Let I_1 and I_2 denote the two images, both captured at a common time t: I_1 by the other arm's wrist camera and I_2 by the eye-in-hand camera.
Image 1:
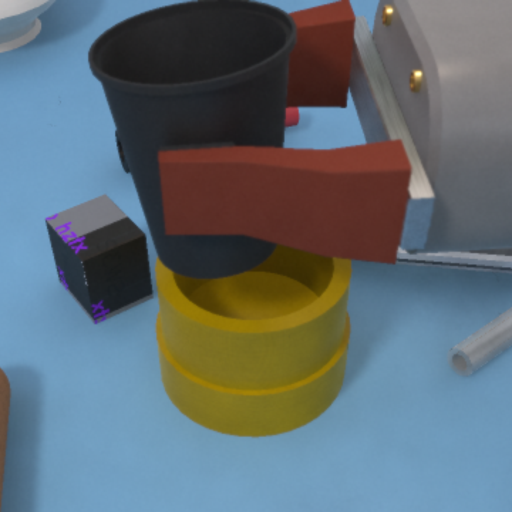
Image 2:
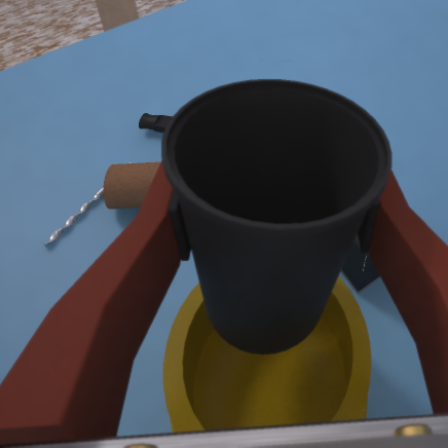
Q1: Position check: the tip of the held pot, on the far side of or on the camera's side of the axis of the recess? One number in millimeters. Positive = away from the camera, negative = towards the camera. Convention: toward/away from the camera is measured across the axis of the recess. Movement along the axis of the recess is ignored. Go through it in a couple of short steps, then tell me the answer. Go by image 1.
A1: Image 1: leading end at (216, 241), recess at (252, 264)
Image 2: leading end at (265, 288), recess at (269, 342)
Let g be the gap along the axis, d the offset away from image 1's camera, and s the offset to the right in image 1
s ≈ -10.6 mm
In image 1 it looks 6.6 mm out along the axis: 0.77 g + 0.64 d + 0.02 s = 6.6
In image 2 it looks -0.2 mm across the axis (right is positive): 0.99 d - 0.12 s = -0.2
Solving: g = 10.1 mm, d = -1.5 mm
Answer: -1.5
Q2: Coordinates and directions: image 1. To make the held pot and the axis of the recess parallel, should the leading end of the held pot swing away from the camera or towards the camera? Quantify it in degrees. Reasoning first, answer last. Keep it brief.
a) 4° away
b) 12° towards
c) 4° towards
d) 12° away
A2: Leading end at (216, 241)
50 mm back along its center line: (195, 72)
If it were straight, that would be at (210, 77)
The difference has a component of 7.2 px away from the camera
At about 2.02 px/mm, that's 7.2 / 2.02 = 3.6 mm
Its upper end leans asin(3.6 / 50) = 4° that way, so its leading end points towards the camera
Answer: a
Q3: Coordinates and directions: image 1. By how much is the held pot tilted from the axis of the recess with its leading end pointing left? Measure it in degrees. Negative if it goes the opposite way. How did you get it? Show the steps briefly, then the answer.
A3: Leading end at (216, 241)
50 mm back along its center line: (195, 72)
If it were straight, that would be at (210, 77)
The difference has a component of 15.9 px left
At about 4.03 px/mm, that's 15.9 / 4.03 = 3.9 mm
Its upper end leans asin(3.9 / 50) = 4° that way, so its leading end points right
Answer: -4
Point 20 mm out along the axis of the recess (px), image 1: (253, 209)
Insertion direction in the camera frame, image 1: [0.05, 0.63, 0.77]
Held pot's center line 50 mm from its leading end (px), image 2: (277, 162)
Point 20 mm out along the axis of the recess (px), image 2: (267, 308)
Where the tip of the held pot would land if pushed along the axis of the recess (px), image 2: (266, 304)
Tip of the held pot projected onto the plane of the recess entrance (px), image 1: (217, 268)
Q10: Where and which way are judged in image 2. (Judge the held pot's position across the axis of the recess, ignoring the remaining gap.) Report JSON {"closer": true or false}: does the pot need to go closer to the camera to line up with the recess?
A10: {"closer": true}
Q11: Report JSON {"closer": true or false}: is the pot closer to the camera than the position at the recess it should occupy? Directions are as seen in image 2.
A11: {"closer": false}
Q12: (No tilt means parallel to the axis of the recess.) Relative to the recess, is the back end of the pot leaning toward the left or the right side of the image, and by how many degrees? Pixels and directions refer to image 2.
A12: Toward the right side, 5 degrees
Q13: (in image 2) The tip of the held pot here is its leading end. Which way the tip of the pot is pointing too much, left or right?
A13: It points too much to the left.
